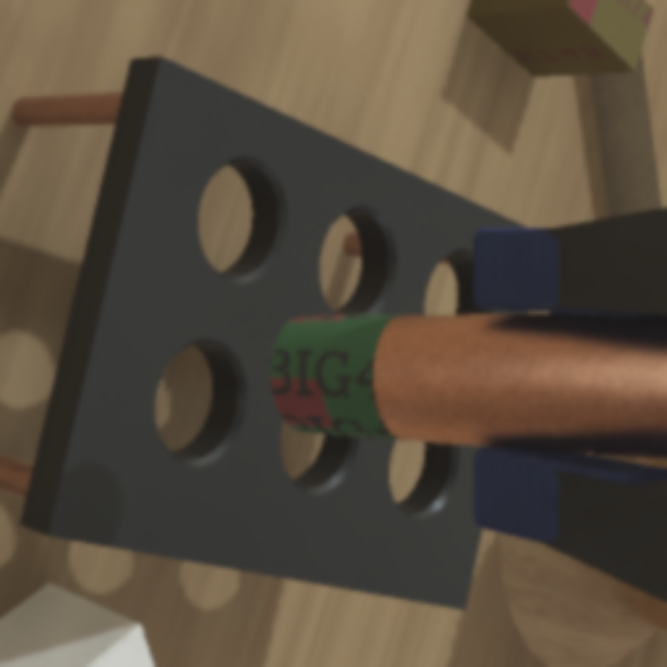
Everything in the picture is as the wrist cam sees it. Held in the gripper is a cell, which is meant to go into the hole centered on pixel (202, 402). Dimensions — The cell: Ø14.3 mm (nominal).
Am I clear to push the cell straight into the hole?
No. Swing the cell's rear end 8 deg toward the bottom of the picture and 5 deg toward the viewer, pivoting on its tip. Move the cell 6.5 mm toward the bottom of the picture and 12.6 mm away from the viewer. Then slide it straight in.

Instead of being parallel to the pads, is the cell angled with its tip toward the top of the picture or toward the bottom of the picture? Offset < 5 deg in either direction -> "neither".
neither

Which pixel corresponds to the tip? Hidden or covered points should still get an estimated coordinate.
x=301, y=373

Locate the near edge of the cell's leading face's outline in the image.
x=268, y=365

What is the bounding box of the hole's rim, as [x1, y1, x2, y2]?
[159, 344, 243, 460]

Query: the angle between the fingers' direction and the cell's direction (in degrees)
15 deg

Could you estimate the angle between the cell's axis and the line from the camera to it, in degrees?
58 deg

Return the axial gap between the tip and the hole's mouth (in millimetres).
25.8 mm

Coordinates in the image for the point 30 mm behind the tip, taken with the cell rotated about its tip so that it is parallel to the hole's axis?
x=547, y=419

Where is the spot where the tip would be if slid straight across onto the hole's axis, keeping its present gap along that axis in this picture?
x=356, y=438

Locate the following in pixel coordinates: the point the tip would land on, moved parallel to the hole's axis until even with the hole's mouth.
x=149, y=345
